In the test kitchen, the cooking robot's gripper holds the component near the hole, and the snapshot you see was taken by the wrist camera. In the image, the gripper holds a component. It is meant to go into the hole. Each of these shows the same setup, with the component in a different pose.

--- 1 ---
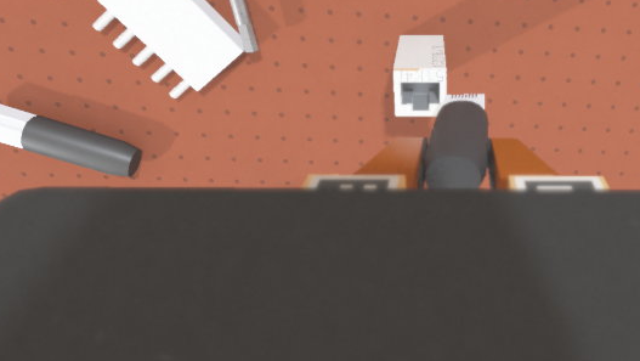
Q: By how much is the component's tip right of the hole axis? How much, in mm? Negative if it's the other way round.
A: 13.3
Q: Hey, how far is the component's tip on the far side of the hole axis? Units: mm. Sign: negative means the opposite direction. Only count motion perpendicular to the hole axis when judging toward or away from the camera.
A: 0.9
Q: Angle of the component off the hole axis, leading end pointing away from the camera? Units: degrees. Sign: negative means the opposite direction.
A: 4
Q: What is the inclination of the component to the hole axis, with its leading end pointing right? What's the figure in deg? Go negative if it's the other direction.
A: 6
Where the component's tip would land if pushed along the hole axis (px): (463, 93)

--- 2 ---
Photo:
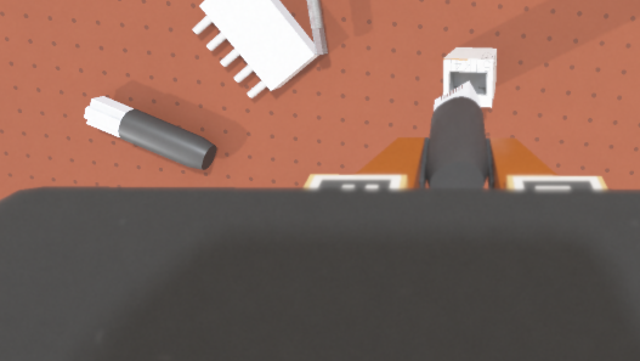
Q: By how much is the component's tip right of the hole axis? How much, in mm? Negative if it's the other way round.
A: -1.7
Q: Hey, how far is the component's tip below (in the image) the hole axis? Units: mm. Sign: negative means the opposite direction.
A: 2.2
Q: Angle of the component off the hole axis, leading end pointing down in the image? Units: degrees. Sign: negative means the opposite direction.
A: -10
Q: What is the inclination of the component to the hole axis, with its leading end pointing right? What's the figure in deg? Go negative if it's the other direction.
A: -5
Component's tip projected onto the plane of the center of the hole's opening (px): (462, 89)

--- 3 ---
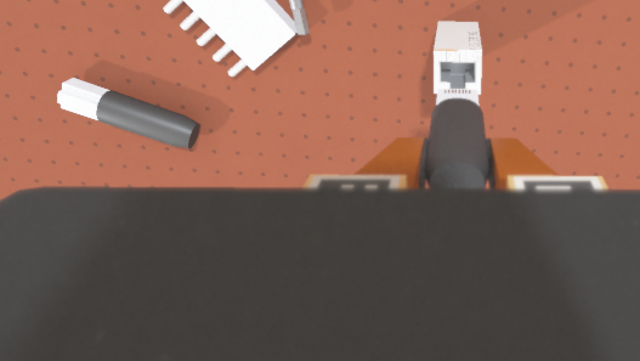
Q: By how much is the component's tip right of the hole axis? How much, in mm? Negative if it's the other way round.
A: 0.0
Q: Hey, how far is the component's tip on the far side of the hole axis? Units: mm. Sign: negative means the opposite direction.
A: 0.0
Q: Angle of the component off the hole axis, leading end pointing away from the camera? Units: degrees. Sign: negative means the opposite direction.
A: 0
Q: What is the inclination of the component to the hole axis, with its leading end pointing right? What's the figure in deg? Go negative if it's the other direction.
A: 0
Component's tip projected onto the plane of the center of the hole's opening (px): (457, 72)

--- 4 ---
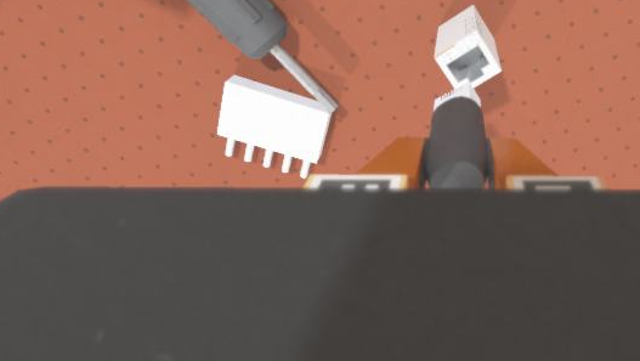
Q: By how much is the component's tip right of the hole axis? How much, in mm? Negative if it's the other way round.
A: -3.5
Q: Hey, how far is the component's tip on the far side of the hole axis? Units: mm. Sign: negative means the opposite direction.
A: 5.0
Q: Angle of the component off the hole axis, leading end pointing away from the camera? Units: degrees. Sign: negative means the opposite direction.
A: 0
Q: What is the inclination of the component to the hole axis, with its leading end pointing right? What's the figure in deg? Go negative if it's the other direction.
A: 0
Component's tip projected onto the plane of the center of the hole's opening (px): (457, 79)

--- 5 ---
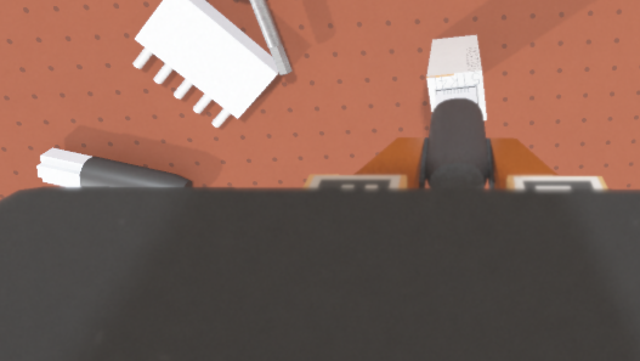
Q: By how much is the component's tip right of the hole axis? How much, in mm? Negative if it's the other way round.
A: 0.1
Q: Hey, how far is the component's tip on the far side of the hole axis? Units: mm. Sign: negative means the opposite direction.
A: 0.0
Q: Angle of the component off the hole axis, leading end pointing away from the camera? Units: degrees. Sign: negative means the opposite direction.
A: 0
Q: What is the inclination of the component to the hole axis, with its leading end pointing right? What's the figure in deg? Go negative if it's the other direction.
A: 0
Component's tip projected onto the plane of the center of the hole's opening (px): (457, 99)

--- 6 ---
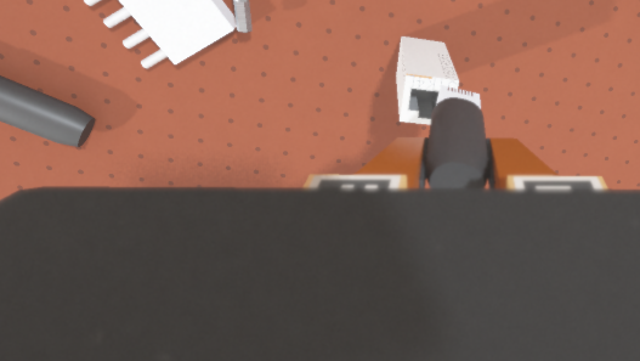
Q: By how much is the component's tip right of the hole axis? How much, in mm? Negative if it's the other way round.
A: 8.4
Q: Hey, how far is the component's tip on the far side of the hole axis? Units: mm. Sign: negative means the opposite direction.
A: -0.8
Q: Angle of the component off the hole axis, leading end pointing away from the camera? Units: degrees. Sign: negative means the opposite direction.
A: 3
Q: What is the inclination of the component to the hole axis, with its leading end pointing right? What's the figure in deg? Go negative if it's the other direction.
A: 7
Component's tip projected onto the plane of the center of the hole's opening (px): (454, 91)
